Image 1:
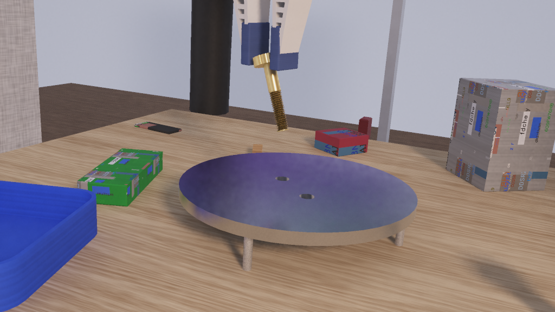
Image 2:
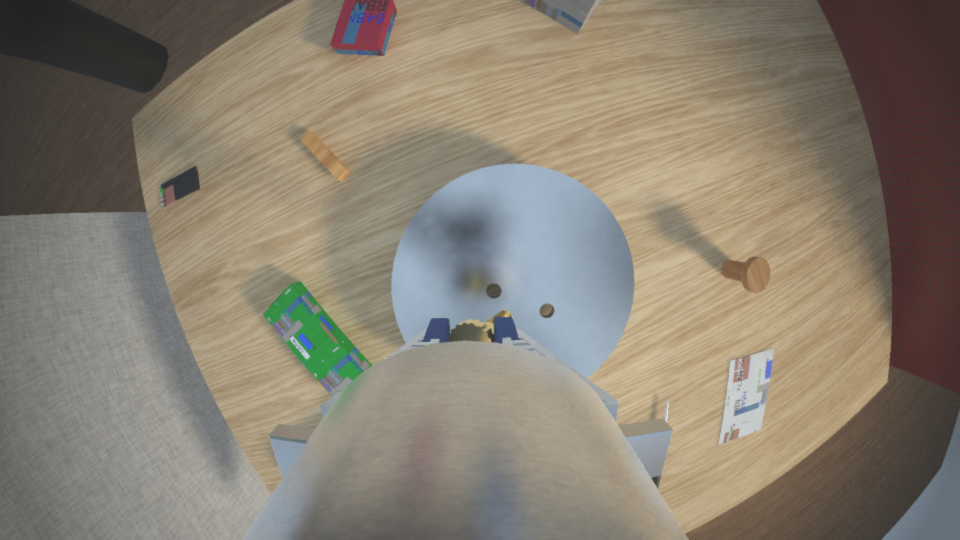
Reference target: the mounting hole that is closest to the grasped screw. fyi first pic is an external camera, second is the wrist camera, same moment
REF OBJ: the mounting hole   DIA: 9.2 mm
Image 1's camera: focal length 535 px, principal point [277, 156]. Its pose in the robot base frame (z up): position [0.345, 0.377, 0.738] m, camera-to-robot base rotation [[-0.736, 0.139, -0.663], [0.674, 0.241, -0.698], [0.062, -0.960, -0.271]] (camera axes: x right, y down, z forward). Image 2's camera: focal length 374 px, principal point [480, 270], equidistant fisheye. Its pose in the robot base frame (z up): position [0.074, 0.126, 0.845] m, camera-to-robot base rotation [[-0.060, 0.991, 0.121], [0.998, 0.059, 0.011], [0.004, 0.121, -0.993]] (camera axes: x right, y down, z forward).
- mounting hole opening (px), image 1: [282, 178]
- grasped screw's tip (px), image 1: [283, 130]
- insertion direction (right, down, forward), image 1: [-0.06, 0.96, 0.27]
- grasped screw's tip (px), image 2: [505, 317]
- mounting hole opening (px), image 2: [493, 290]
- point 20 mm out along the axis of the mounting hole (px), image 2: [495, 297]
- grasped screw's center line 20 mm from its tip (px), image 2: [492, 327]
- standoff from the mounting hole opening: 34.2 mm
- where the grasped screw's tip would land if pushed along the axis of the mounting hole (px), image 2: [501, 303]
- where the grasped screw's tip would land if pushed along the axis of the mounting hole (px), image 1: [279, 182]
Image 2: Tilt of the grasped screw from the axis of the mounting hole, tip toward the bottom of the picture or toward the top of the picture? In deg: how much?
0 degrees
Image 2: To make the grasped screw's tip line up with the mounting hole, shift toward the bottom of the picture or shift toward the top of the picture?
up
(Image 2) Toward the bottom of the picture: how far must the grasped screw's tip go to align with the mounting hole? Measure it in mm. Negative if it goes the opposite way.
-7.4
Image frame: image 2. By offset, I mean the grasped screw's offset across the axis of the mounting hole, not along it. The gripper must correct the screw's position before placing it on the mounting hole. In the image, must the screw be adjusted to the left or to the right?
To the left
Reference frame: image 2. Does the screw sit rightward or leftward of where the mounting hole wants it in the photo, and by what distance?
Rightward, 4.5 mm
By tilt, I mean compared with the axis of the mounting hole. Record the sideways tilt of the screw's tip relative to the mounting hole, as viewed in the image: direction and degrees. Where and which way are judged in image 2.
Right, 21°
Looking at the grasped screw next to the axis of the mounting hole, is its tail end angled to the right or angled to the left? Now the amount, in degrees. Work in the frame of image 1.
16 degrees left
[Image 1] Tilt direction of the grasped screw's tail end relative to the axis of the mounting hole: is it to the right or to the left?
left
